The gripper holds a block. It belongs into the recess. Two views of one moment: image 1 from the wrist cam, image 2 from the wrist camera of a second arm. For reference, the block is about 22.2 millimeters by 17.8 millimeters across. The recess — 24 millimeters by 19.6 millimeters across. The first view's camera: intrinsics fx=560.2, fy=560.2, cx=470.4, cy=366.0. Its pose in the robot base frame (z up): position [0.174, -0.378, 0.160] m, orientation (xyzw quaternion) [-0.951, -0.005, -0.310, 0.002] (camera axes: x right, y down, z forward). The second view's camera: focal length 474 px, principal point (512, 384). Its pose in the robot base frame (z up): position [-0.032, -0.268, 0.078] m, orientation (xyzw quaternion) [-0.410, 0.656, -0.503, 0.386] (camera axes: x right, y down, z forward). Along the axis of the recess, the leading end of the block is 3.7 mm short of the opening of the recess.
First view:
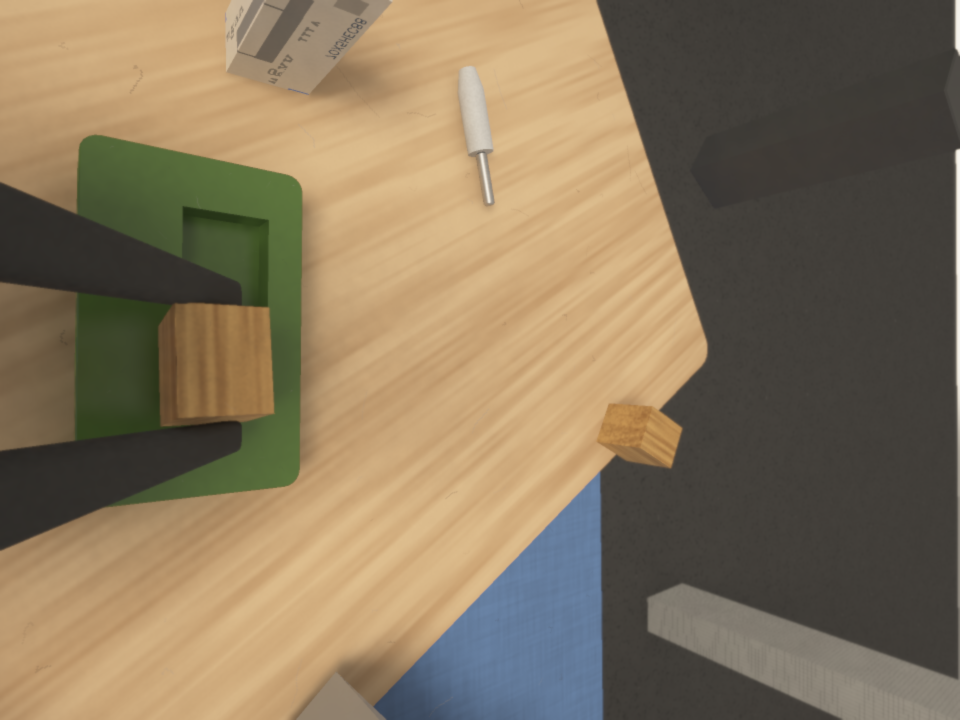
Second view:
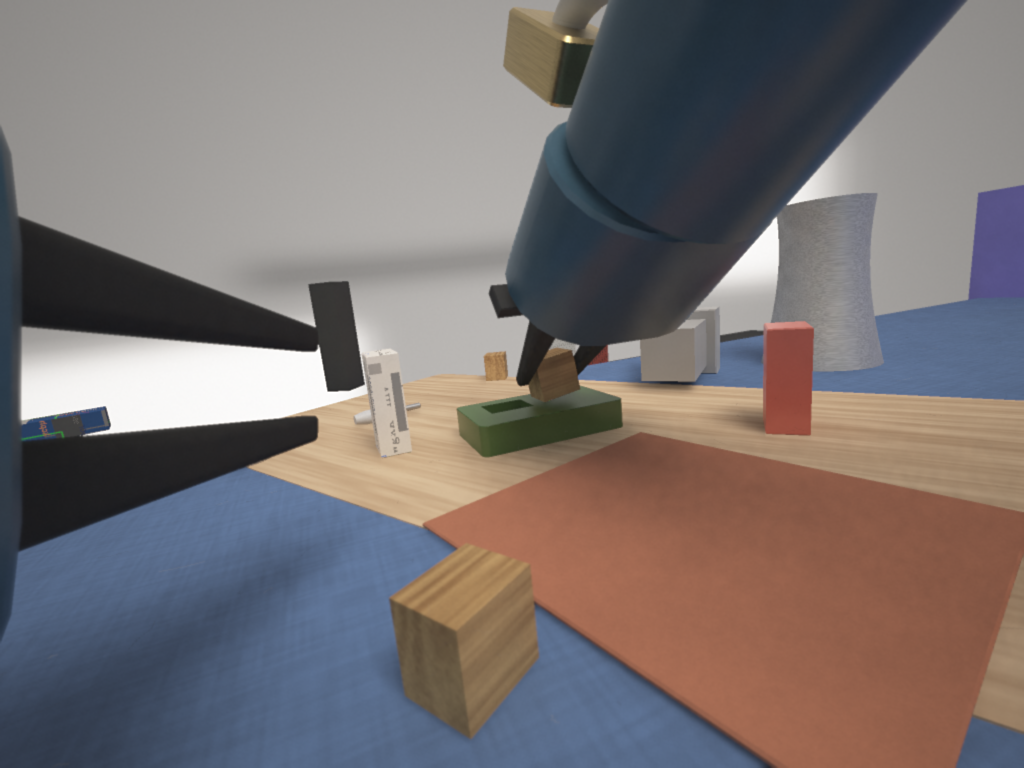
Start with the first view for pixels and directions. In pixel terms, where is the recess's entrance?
(227, 262)
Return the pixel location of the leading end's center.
(203, 375)
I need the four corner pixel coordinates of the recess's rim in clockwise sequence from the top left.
(182, 205), (268, 219), (267, 315), (181, 309)
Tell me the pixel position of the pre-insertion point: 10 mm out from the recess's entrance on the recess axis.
(237, 256)
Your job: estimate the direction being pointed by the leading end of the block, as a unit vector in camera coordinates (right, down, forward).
[-0.58, 0.15, 0.80]
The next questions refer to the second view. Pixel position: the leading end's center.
(555, 393)
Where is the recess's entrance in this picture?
(506, 406)
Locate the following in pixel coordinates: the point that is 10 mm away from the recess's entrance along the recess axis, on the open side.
(504, 388)
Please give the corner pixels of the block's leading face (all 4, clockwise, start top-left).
(531, 396), (565, 384), (580, 389), (544, 402)
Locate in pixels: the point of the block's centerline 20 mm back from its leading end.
(547, 358)
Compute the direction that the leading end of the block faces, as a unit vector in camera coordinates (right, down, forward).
[0.24, 0.94, 0.25]
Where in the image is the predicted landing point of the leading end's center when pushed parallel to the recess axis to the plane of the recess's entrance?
(555, 399)
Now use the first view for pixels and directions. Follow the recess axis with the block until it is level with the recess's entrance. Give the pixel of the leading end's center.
(199, 375)
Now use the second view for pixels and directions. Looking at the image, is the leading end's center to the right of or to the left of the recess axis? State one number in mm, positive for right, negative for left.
+27.3
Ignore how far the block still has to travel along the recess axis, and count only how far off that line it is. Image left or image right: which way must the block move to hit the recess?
Image left
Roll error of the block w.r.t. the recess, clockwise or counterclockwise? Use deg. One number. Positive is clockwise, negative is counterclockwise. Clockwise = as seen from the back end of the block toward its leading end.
-0.6
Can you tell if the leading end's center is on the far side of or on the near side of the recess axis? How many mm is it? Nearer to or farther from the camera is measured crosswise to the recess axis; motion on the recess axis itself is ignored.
Far side, 5.2 mm
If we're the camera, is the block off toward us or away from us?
away from us
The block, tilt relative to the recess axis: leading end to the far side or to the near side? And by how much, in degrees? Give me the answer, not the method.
Far side, 3.4 degrees
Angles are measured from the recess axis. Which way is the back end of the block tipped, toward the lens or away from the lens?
Toward the lens
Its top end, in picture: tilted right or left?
left
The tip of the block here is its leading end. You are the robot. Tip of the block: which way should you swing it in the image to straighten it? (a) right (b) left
b
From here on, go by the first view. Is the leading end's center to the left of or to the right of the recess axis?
Left
